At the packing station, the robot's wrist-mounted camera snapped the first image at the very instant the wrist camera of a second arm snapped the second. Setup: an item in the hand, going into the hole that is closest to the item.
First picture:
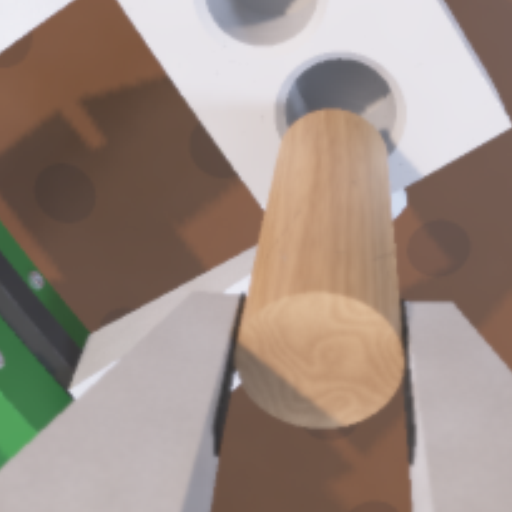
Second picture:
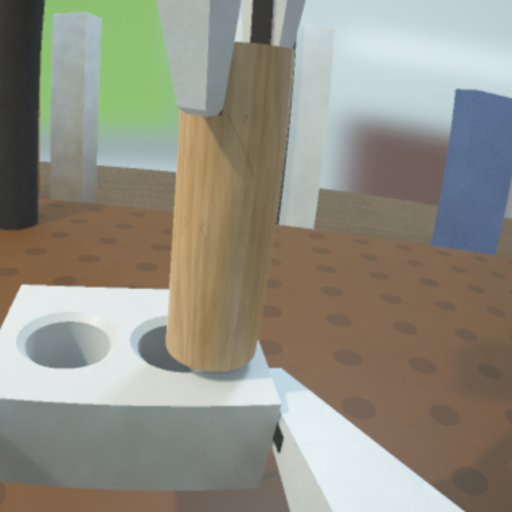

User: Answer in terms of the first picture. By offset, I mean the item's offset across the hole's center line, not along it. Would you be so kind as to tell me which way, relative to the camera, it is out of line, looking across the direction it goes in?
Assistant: Away from the camera
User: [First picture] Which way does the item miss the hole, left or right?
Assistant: left
